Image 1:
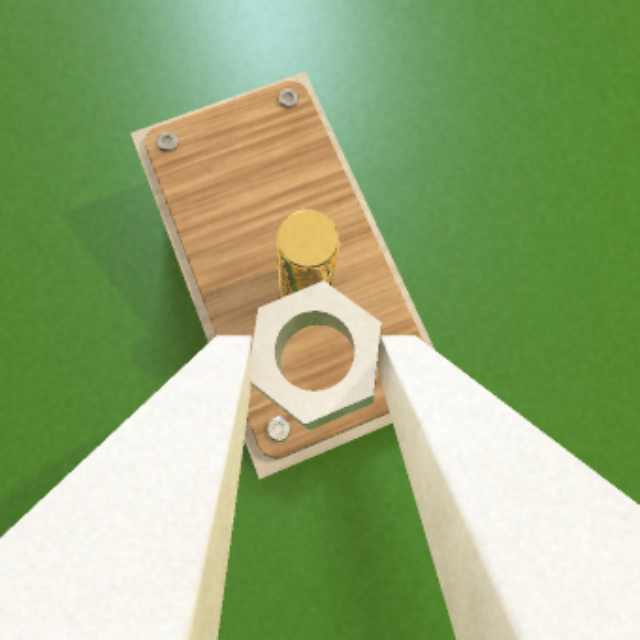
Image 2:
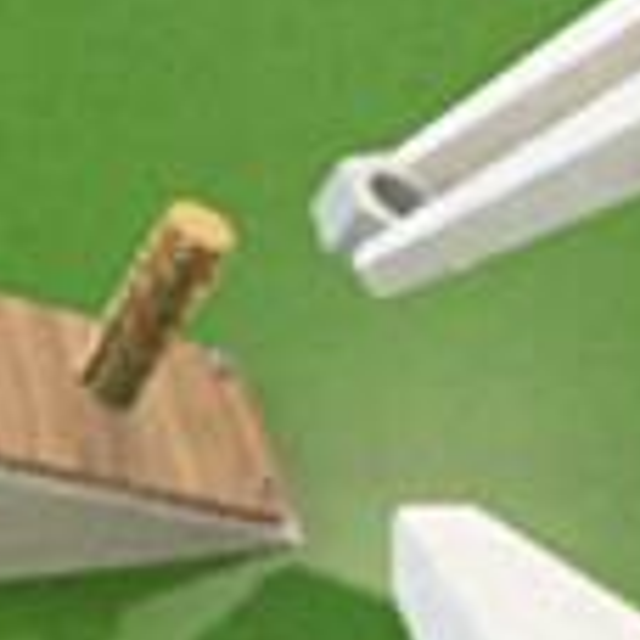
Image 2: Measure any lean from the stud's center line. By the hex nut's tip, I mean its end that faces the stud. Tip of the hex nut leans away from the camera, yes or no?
Yes
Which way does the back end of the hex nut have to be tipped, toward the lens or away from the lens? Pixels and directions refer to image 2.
Away from the lens
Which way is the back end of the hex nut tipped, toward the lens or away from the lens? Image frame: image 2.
Toward the lens
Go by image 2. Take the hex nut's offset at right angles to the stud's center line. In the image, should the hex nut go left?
Yes
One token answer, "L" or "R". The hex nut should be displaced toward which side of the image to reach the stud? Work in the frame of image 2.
L
